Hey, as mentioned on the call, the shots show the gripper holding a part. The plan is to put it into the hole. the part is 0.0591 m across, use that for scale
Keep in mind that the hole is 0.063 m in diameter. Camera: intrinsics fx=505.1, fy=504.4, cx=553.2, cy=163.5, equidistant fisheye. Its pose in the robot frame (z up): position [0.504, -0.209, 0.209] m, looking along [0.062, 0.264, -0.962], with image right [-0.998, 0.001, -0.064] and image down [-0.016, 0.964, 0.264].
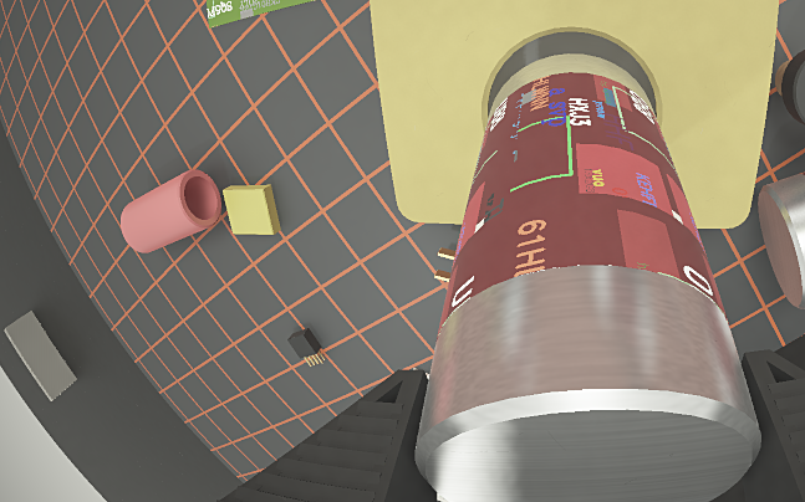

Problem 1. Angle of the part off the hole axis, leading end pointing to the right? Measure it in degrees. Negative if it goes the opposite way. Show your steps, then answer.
Leading end at x=571, y=130
50 mm back along its center line: x=576, y=216
If it were straight, that would be at x=565, y=199
The difference has a component of 12.6 px to the right
At about 3.71 px/mm, that's 12.6 / 3.71 = 3.4 mm
Its rear end leans asin(3.4 / 50) = 4° that way, so its leading end points to the left
Answer: -4

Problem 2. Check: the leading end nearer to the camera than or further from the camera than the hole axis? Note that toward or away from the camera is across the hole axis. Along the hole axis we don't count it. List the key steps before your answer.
Leading end at x=571, y=130, hole at x=571, y=117
Gap along the axis ≈ 6.2 mm
Pushed straight in, it lands at x=571, y=124
Its miss has a component of 6.7 px further from the camera
Scale that way ≈ 2.55 px/mm
Offset = 6.7 / 2.55 = 2.6 mm
Answer: Further

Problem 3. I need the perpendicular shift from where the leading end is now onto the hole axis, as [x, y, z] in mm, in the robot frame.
[0.1, -2.6, 0.5]

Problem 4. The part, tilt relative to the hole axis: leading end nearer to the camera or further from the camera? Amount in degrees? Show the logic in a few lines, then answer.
Leading end at x=571, y=130
50 mm back along its center line: x=576, y=216
If it were straight, that would be at x=565, y=199
The difference has a component of 17.1 px further from the camera
At about 3.19 px/mm, that's 17.1 / 3.19 = 5.4 mm
Its rear end leans asin(5.4 / 50) = 6° that way, so its leading end points nearer to the camera
Answer: 6 degrees nearer

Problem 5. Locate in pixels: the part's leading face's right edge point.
x=647, y=134

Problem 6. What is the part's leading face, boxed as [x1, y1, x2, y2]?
[494, 57, 647, 193]

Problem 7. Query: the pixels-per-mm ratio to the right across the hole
2.7

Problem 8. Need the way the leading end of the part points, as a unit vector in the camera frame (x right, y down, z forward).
[0.00, -0.53, 0.85]

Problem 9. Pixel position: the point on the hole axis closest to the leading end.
x=571, y=123
